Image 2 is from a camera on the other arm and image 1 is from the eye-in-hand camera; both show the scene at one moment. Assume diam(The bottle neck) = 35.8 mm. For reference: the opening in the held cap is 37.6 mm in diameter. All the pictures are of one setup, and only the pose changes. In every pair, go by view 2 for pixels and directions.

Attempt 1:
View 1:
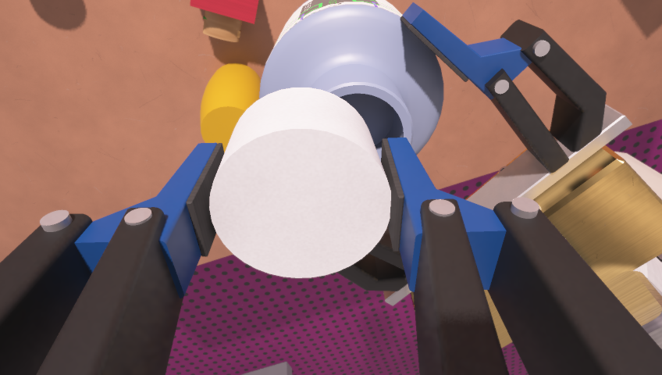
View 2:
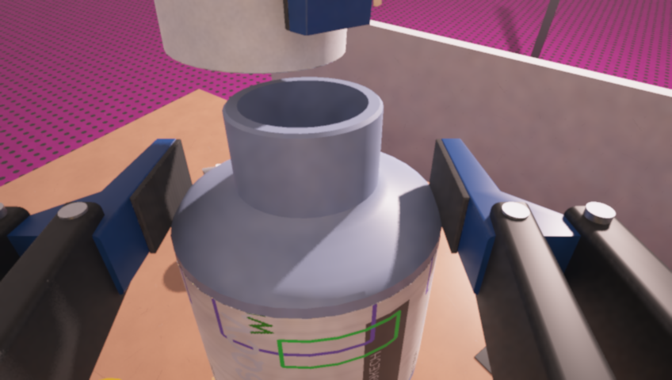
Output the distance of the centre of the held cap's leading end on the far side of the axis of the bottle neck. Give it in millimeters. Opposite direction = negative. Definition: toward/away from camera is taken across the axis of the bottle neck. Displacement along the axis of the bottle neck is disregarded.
+14

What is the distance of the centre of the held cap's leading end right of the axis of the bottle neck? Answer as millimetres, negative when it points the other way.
-9
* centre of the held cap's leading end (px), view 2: (258, 45)

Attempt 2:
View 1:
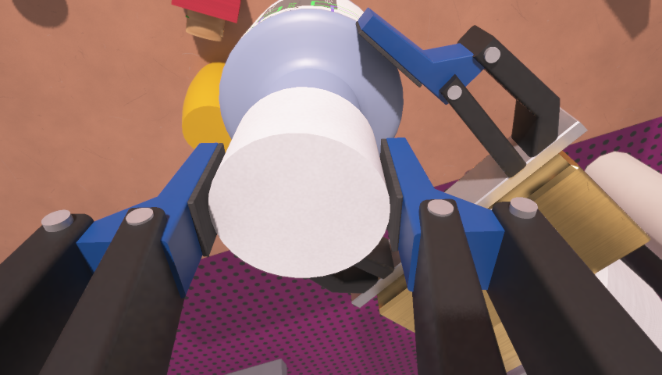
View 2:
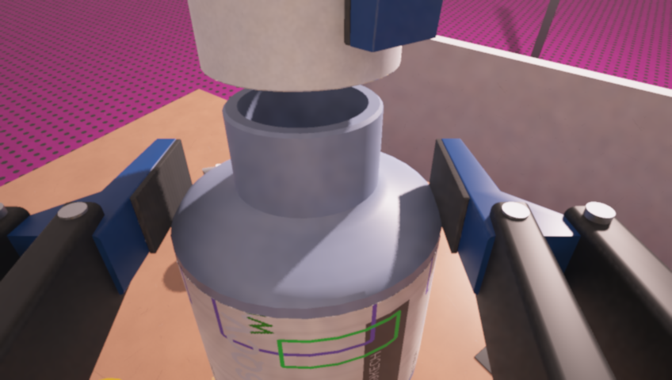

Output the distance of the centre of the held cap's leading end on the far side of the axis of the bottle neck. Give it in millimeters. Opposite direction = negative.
+1

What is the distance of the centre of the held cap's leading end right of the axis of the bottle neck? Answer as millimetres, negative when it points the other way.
0
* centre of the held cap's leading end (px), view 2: (302, 59)

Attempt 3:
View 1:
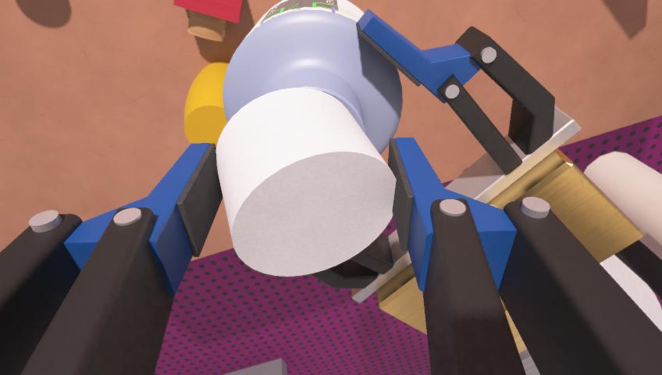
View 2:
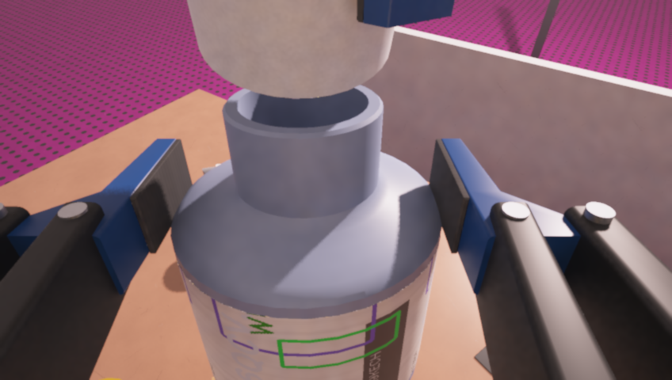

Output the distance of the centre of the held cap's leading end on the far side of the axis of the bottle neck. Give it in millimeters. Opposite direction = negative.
+6

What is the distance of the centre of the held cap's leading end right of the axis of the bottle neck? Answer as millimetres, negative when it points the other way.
-1
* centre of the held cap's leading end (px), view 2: (296, 35)

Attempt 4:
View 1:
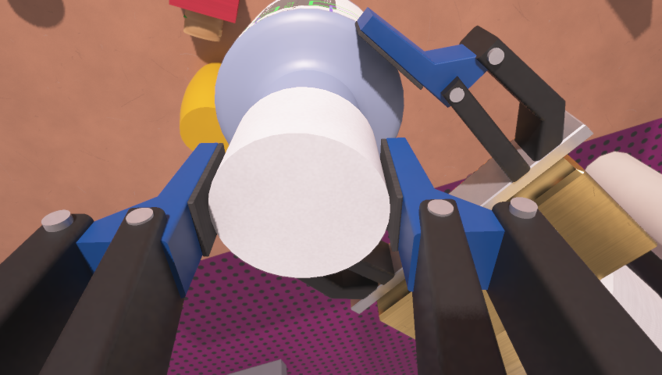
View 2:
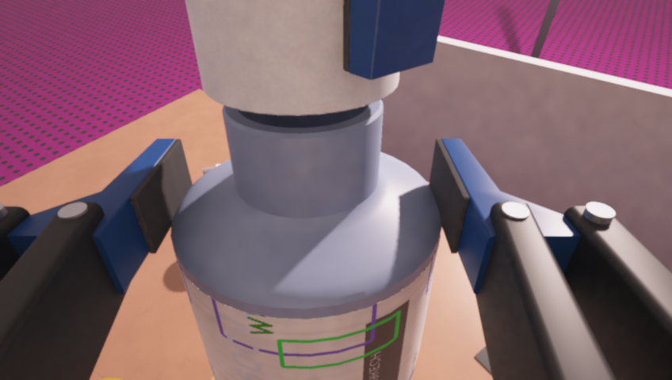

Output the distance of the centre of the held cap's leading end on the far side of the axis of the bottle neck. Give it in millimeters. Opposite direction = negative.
0

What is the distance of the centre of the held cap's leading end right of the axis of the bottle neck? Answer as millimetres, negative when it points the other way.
0
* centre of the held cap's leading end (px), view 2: (302, 78)

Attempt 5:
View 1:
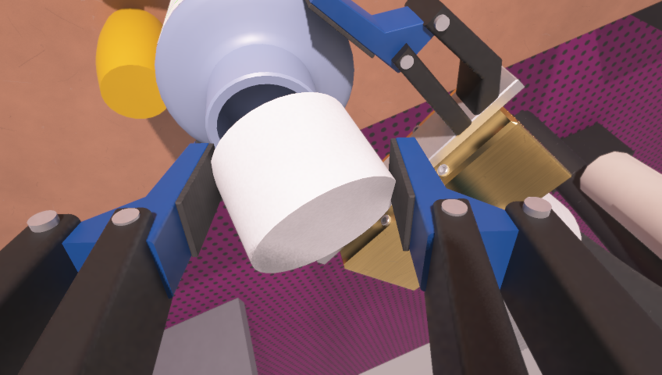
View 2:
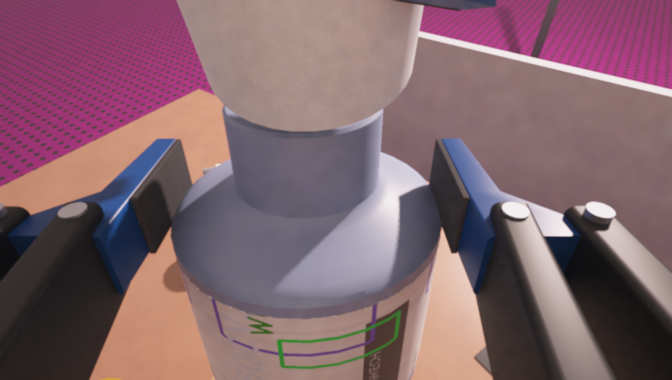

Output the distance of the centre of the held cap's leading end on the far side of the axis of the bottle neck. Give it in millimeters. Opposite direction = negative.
-3

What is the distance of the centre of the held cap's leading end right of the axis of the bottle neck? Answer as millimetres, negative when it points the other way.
+2
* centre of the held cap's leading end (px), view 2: (310, 55)

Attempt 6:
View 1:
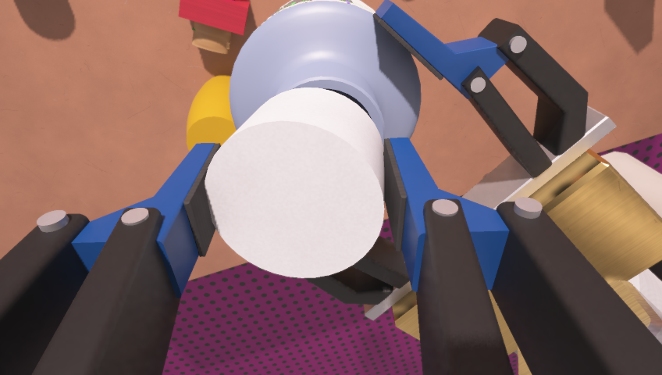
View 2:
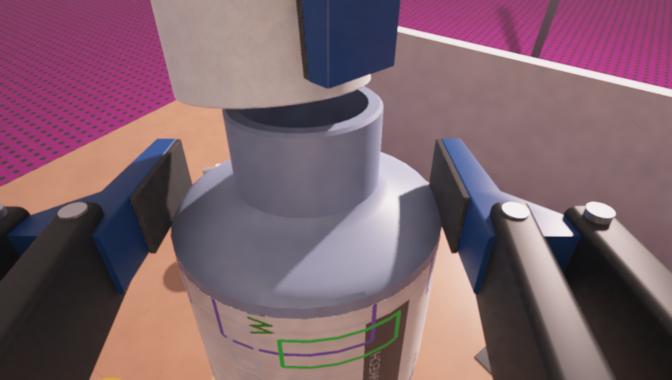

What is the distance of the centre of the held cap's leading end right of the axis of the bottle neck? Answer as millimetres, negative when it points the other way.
-6
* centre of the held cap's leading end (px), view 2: (275, 84)
